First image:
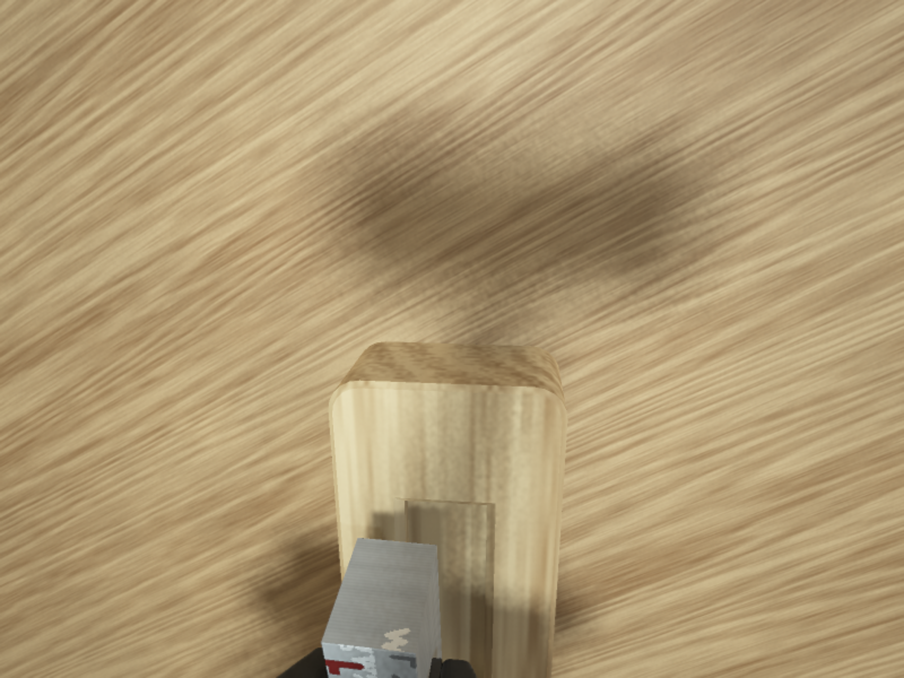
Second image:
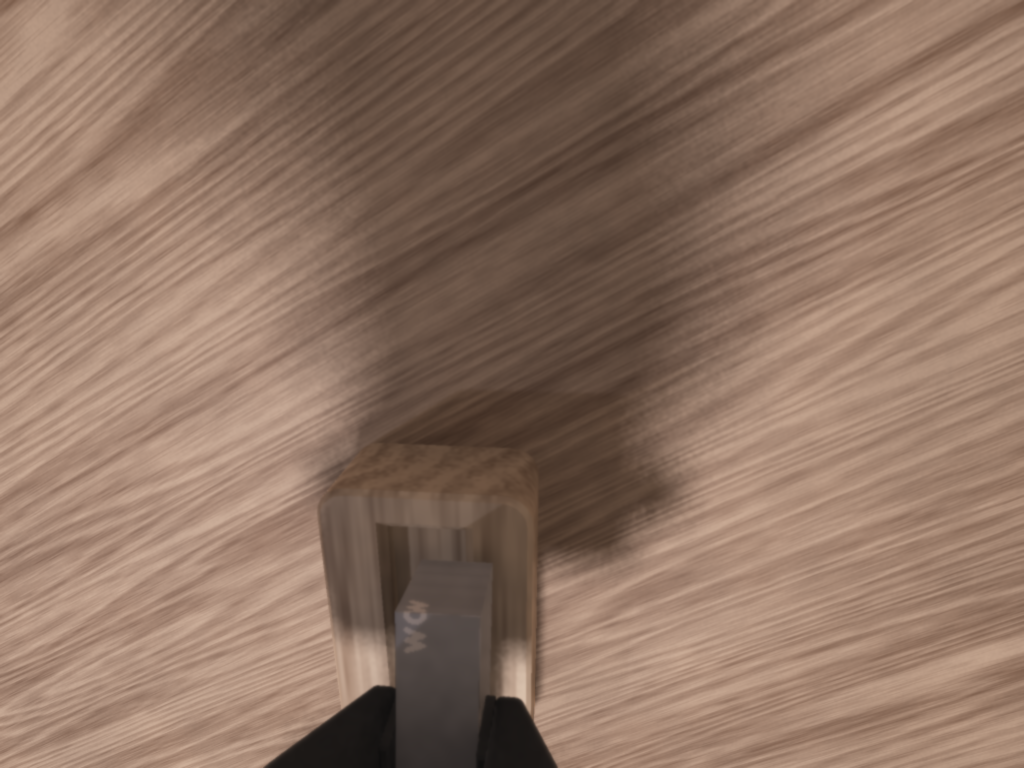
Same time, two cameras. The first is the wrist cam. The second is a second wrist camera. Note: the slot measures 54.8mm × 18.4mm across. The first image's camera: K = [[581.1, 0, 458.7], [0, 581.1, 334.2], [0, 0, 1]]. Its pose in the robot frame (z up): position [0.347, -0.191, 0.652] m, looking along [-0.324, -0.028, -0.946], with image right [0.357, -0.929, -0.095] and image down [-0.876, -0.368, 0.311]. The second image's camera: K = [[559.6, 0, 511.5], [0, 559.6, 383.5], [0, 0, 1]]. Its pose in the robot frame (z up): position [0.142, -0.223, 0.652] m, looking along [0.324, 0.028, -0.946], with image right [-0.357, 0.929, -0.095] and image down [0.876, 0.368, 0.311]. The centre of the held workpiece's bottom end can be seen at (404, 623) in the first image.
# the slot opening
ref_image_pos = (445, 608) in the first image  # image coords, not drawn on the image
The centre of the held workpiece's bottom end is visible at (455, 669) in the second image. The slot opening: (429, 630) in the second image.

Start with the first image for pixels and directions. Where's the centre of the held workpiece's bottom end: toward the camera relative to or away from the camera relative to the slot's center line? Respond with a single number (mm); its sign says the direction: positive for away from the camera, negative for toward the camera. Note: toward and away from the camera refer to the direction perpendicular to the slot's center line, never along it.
-1.6
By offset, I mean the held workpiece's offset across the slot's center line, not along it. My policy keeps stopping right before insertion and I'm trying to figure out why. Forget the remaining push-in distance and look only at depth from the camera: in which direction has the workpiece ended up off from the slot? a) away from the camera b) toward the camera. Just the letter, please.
b
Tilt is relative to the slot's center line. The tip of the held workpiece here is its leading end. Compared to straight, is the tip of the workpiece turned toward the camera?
Yes
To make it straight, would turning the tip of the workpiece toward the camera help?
No
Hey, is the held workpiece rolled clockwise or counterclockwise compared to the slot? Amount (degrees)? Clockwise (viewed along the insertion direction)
1 deg clockwise
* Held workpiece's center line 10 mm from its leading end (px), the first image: (394, 668)
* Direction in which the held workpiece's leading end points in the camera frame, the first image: [0.12, -0.49, 0.86]
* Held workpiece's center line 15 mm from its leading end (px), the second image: (443, 715)
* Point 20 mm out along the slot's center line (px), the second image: (407, 699)
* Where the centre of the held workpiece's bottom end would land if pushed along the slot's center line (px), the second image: (462, 642)
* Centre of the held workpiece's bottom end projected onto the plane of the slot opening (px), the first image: (411, 595)
